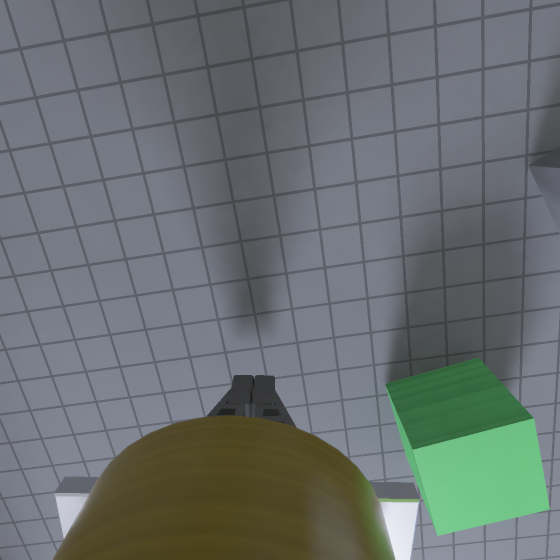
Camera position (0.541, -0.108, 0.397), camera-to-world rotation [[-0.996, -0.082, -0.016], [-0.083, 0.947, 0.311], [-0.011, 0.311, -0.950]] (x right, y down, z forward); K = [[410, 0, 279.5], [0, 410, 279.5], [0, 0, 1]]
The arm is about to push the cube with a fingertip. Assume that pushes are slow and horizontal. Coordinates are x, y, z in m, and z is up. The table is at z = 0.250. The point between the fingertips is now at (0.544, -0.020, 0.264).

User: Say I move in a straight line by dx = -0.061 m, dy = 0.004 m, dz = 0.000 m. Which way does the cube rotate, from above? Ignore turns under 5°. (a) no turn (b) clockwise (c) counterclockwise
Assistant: b
